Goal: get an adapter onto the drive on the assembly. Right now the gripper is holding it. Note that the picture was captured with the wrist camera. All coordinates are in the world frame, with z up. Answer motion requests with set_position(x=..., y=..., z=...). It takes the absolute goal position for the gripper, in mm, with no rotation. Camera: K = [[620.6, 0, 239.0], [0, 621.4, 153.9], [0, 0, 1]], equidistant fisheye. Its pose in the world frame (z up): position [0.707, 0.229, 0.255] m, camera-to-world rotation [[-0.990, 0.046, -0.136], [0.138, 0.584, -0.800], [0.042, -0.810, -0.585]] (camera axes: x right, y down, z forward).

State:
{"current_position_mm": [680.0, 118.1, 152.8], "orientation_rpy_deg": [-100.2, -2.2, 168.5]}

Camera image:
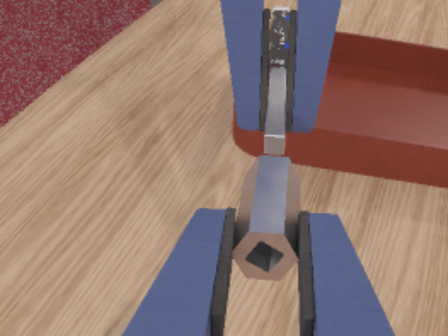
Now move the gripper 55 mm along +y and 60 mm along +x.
set_position(x=740.0, y=173.1, z=152.8)

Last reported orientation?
[-100.2, -2.2, 168.5]

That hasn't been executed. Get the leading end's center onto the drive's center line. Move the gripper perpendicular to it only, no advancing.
set_position(x=680.1, y=117.9, z=154.1)
